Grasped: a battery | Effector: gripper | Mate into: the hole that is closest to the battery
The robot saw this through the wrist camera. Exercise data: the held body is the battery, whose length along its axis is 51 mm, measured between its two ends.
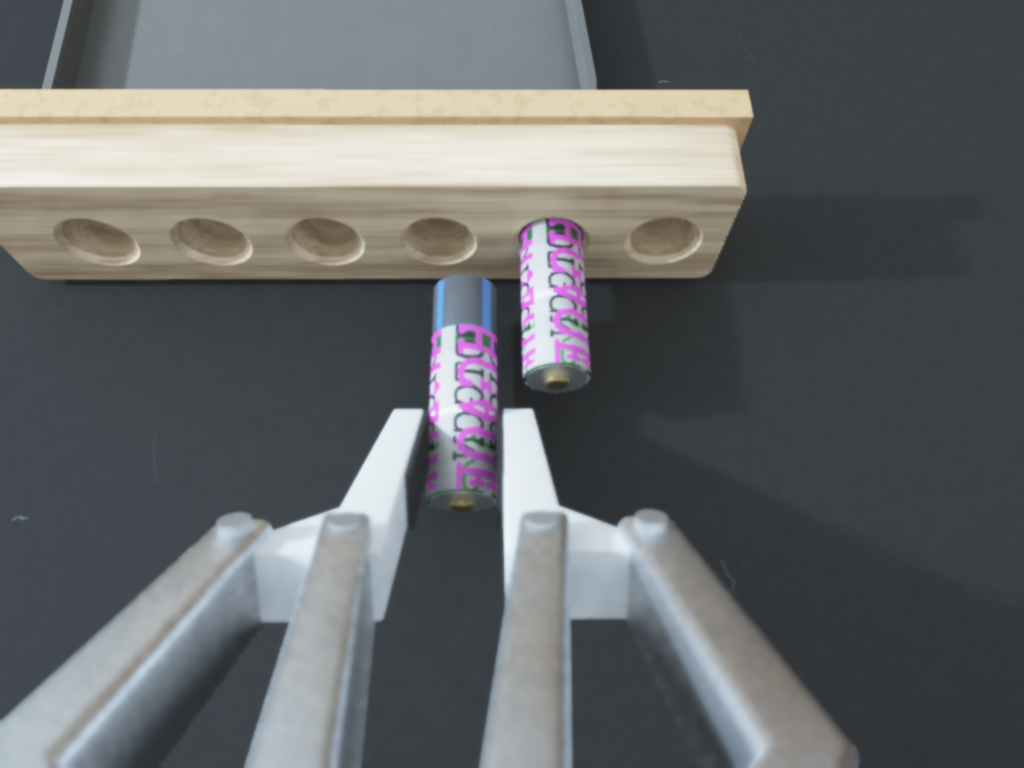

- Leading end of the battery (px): (465, 290)
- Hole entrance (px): (438, 242)
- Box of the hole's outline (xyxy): [405, 221, 471, 261]
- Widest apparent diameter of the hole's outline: 66 px
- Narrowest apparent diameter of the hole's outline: 40 px
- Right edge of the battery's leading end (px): (496, 291)
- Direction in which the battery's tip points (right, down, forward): [-0.01, -0.90, 0.44]
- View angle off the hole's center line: 53.6°
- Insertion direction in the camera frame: [-0.01, -0.90, 0.44]
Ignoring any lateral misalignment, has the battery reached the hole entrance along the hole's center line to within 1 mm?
No
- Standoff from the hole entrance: 11 mm
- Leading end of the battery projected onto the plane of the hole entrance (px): (466, 249)
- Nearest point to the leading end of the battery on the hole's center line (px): (436, 284)
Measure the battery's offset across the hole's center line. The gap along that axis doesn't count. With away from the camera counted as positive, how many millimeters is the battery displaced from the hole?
2 mm
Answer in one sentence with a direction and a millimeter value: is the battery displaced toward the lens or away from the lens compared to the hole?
It is displaced 2 mm away from the lens.
